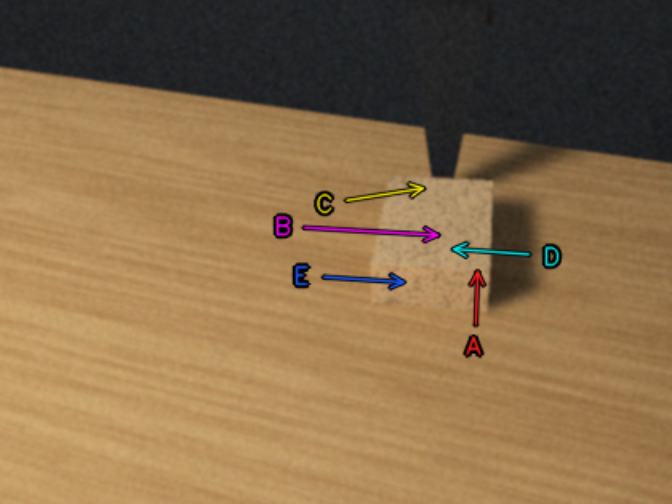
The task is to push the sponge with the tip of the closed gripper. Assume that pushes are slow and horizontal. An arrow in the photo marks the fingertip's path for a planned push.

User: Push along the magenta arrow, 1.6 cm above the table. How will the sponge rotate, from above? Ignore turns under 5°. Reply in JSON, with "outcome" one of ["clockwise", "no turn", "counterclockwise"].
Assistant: {"outcome": "no turn"}

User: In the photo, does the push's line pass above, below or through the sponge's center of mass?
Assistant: Through it

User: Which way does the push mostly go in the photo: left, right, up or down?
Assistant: right
